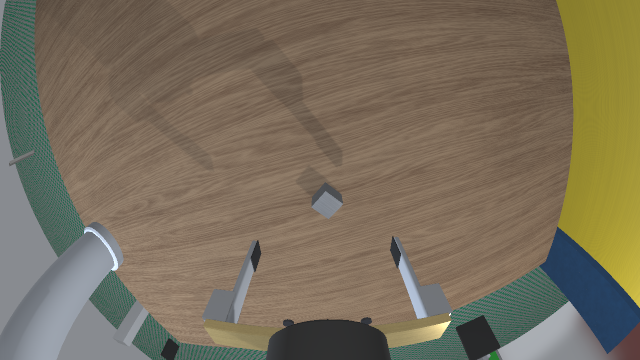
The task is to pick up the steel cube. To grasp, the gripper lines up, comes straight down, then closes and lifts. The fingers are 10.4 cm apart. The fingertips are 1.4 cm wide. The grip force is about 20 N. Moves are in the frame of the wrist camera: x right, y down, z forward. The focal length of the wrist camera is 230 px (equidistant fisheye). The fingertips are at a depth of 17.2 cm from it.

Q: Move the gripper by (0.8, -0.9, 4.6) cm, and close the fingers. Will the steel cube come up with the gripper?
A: No.

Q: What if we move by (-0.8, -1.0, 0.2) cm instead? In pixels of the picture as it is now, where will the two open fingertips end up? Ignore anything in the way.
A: (250, 233) and (380, 231)

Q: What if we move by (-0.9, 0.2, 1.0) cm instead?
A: (252, 244) and (376, 242)
